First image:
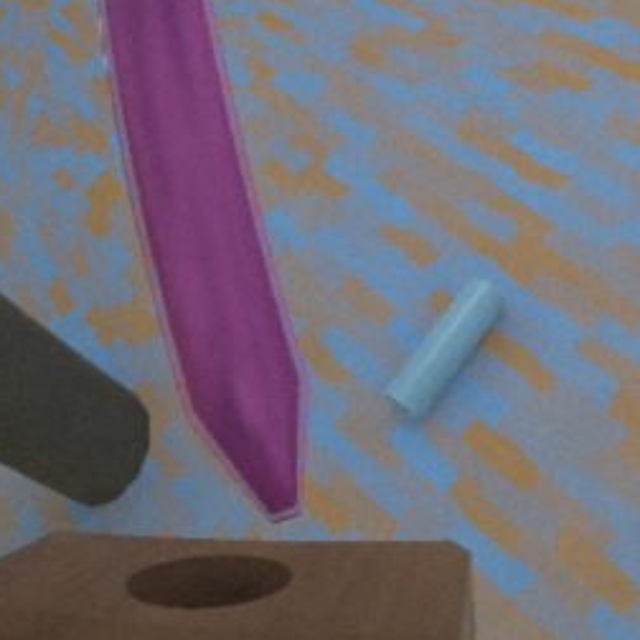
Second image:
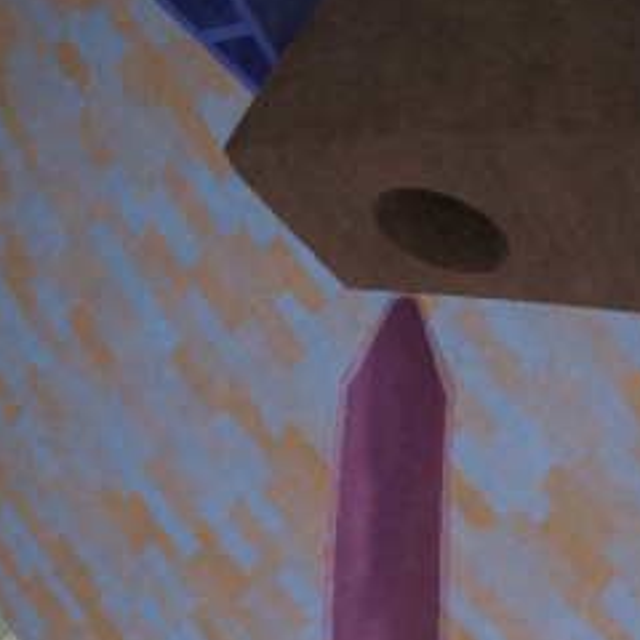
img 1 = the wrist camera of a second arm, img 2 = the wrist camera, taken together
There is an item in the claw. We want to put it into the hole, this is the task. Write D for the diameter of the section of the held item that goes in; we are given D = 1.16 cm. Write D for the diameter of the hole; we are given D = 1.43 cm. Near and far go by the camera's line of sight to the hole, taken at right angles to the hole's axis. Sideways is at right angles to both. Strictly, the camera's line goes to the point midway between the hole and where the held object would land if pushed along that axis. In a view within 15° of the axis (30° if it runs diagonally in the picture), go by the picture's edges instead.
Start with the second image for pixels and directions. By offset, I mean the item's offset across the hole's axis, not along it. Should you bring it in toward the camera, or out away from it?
In toward the camera
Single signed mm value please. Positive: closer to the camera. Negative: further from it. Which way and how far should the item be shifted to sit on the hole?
8.2
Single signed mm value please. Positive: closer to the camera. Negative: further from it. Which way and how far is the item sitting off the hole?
-8.2
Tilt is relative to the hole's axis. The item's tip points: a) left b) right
a
